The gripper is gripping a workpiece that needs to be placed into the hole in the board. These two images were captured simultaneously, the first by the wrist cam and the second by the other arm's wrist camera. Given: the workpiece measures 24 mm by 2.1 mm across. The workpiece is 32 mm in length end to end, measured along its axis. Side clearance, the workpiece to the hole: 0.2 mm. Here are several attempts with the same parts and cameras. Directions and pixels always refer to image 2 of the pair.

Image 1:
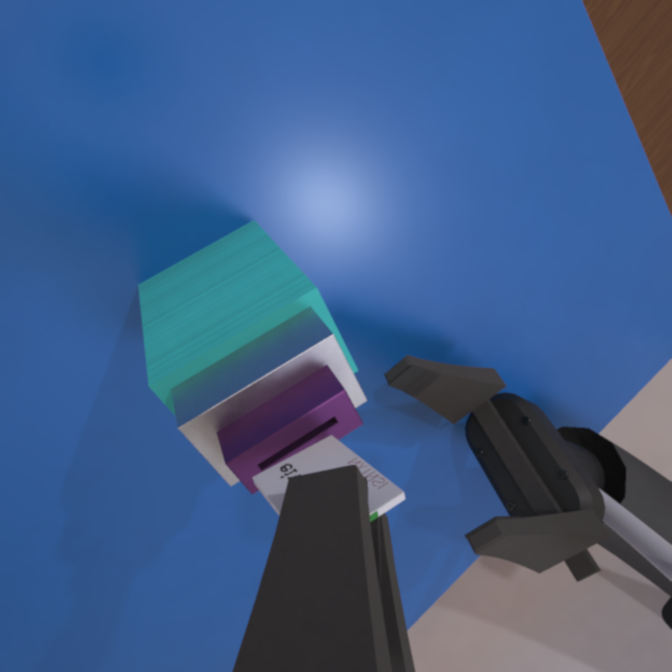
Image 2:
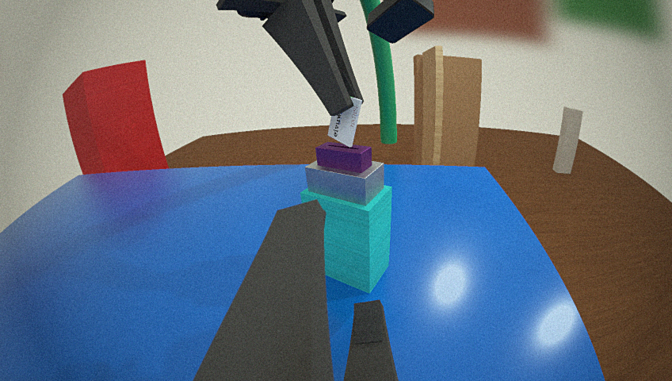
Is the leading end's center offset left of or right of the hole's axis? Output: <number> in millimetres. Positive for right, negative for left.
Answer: -2.1
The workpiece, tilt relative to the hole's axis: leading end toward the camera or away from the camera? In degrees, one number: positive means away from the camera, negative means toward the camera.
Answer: 2
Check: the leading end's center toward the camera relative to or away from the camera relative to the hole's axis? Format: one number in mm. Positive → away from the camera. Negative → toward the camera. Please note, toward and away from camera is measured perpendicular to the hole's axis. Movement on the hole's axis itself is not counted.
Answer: 1.6
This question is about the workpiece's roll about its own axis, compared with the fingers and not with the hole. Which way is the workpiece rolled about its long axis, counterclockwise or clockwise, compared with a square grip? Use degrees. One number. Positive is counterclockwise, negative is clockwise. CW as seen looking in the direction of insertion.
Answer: -17
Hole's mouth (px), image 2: (342, 146)

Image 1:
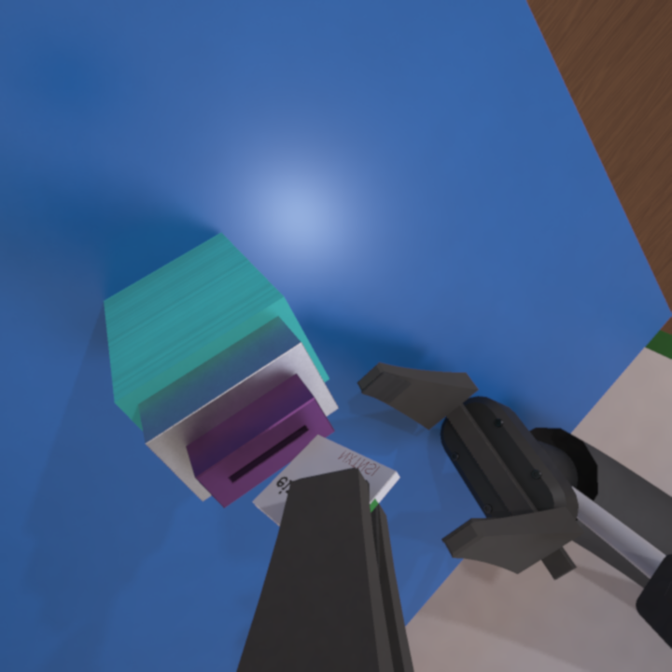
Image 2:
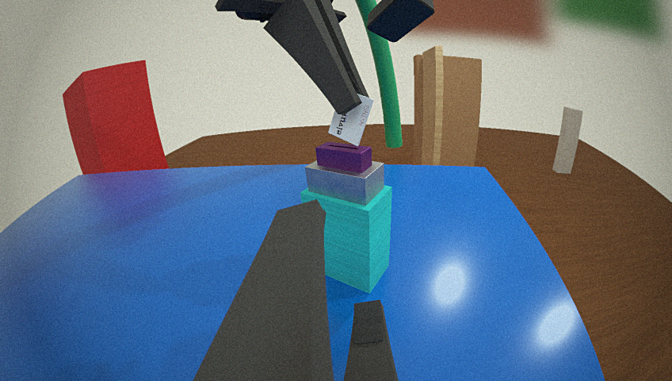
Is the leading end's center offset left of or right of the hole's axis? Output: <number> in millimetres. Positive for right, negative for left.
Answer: 0.5
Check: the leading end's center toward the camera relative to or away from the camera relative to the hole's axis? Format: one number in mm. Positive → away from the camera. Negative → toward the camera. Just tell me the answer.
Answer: -3.2
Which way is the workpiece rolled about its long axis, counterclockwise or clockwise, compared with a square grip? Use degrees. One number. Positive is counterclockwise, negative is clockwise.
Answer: -2
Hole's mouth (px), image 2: (342, 146)

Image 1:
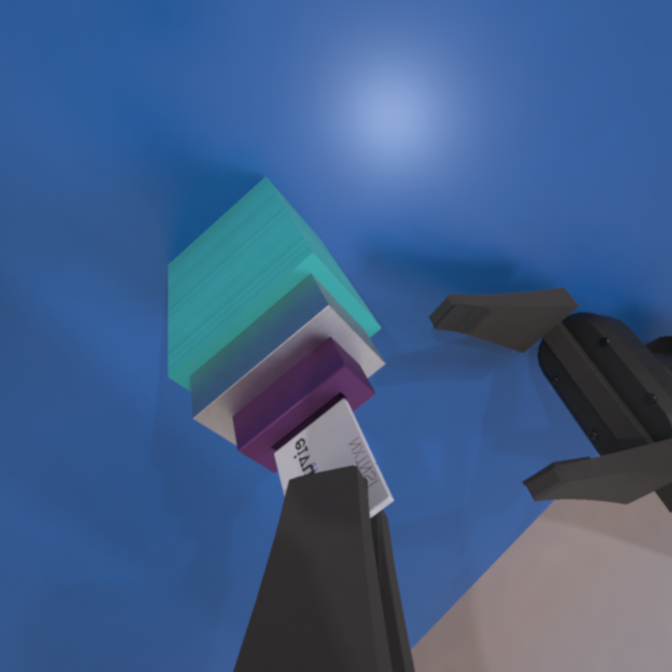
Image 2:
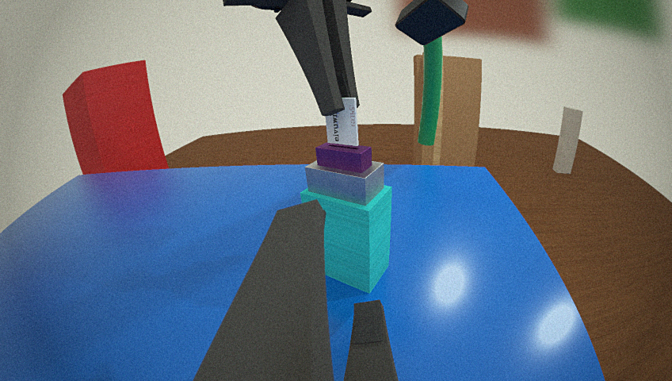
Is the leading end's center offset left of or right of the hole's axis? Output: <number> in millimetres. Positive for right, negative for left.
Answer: 0.2
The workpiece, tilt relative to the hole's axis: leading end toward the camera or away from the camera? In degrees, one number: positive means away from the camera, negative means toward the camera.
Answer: 0
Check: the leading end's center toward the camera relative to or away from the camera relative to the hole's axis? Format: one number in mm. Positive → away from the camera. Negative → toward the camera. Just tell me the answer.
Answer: -0.1
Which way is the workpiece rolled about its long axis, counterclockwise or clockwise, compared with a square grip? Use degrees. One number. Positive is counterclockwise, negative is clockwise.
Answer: 15
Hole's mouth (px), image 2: (342, 146)

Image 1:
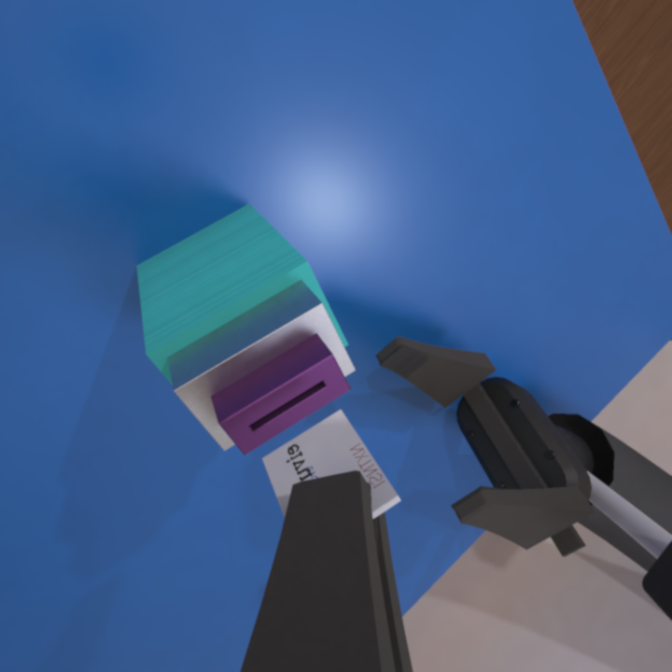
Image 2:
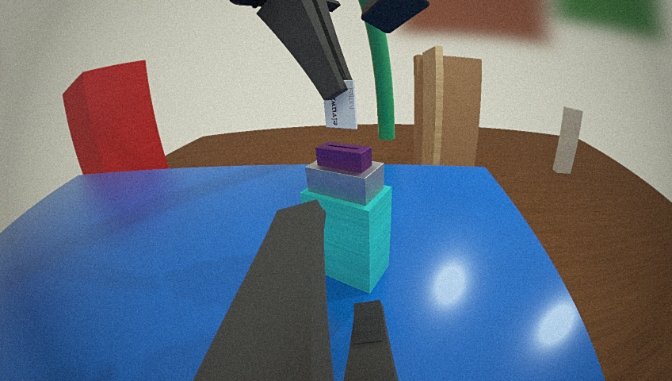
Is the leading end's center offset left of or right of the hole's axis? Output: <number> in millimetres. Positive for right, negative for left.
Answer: 0.0
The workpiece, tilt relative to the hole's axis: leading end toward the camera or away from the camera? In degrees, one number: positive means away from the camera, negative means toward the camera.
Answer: 0
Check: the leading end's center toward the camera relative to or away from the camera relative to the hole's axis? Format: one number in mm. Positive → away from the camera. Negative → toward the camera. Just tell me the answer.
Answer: 0.0
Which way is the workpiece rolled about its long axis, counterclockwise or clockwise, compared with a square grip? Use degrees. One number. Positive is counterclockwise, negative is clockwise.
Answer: 0
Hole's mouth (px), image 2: (342, 146)

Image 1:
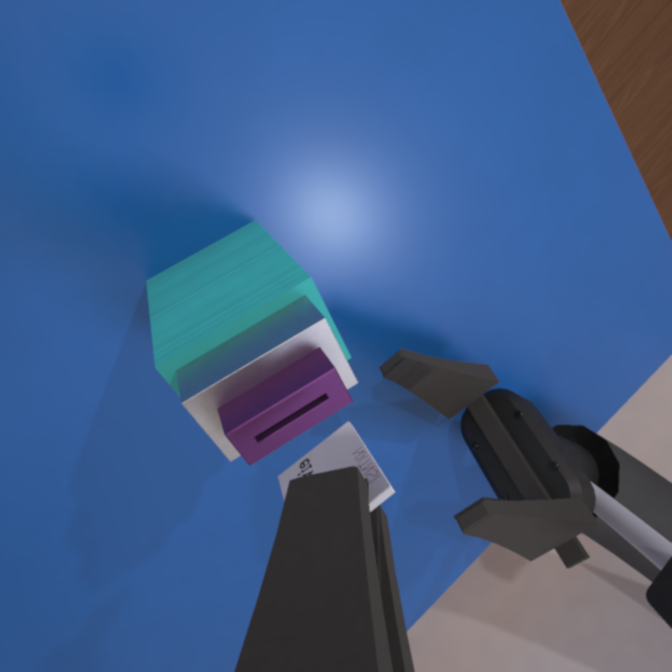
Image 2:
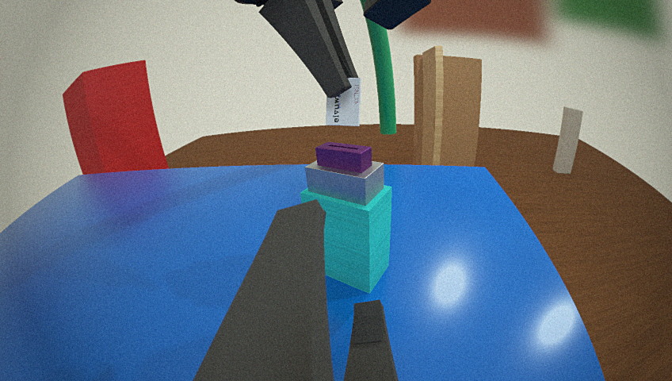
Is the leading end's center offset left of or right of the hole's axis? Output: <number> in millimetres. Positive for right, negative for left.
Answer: 0.7
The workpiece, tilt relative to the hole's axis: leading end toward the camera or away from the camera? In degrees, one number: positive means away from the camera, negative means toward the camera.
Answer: -12
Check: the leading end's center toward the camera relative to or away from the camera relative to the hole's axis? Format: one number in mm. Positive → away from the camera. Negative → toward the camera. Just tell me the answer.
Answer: -1.8
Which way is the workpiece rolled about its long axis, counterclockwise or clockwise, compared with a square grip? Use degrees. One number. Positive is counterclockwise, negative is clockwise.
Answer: 8
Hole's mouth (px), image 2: (342, 146)
